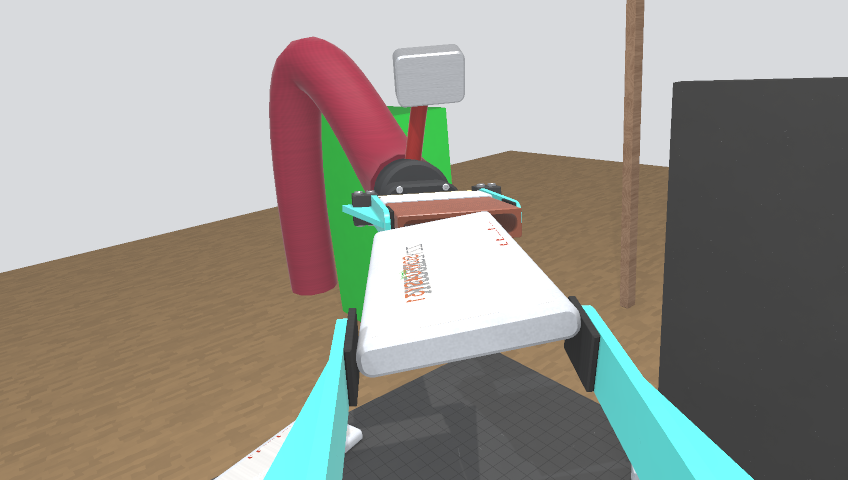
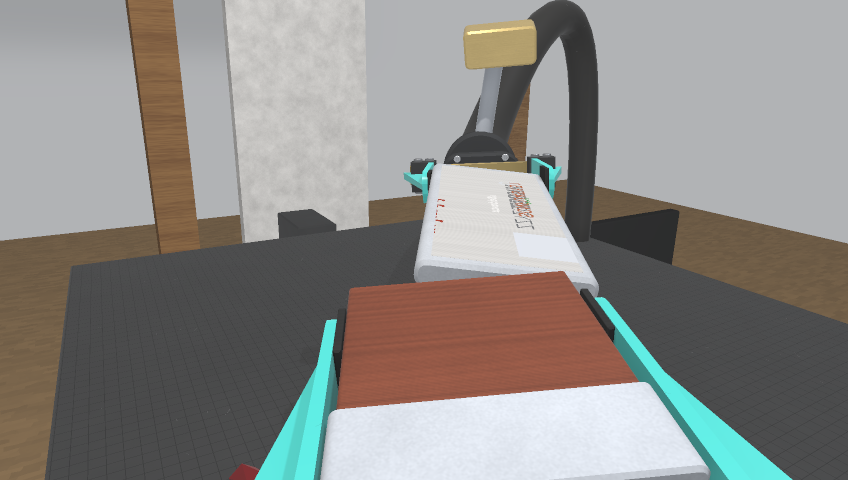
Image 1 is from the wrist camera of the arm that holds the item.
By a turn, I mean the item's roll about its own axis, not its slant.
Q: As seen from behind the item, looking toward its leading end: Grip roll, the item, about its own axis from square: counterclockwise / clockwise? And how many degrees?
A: 8.6° counterclockwise

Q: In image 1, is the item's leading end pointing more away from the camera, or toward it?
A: away

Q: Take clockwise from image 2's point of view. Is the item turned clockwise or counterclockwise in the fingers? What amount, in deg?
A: 8.6° clockwise

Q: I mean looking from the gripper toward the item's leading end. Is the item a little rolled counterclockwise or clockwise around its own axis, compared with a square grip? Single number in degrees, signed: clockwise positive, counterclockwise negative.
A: -8.6
